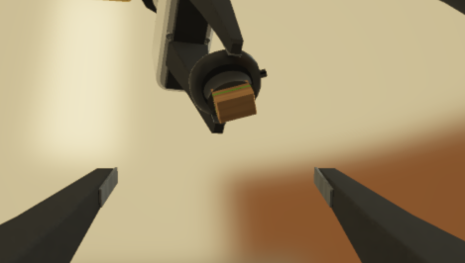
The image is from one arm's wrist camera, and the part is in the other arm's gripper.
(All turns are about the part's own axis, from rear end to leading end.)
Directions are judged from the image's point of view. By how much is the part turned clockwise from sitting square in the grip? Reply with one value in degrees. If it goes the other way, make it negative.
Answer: -22
